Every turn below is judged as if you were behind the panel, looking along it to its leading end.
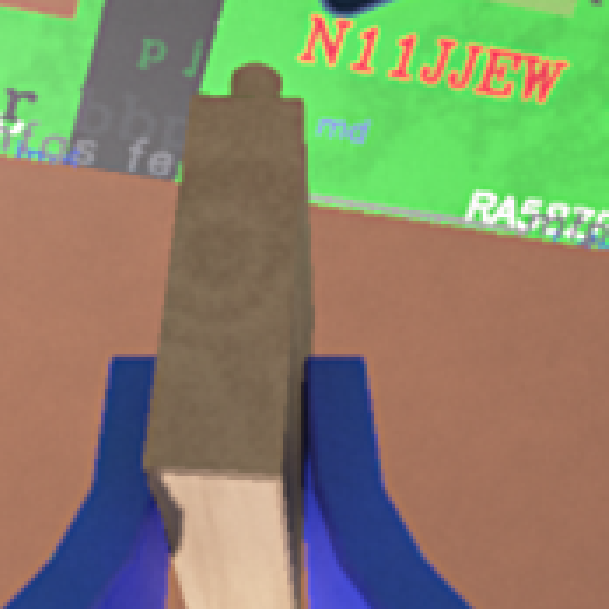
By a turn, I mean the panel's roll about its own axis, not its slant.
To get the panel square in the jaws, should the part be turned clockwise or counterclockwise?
clockwise

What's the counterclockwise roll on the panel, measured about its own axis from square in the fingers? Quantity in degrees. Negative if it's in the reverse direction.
4

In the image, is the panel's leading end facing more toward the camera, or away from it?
away
